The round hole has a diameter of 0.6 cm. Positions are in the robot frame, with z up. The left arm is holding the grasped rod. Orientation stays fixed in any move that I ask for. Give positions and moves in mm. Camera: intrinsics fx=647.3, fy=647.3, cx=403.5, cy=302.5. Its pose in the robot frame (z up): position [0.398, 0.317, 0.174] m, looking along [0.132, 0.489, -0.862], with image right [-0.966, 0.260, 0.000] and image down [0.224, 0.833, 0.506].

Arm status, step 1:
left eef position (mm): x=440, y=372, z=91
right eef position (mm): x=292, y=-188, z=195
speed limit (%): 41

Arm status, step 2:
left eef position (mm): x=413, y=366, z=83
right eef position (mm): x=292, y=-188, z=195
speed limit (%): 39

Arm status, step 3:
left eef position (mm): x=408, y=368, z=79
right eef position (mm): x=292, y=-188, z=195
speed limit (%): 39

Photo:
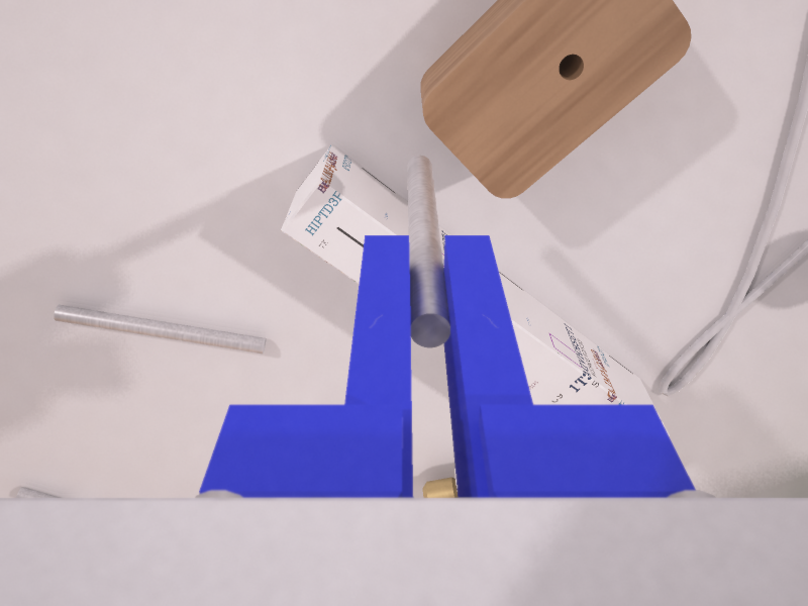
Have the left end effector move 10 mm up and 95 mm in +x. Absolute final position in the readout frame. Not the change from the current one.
x=503, y=368, z=89

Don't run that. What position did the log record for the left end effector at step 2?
x=413, y=366, z=83

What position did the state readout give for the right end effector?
x=292, y=-188, z=195
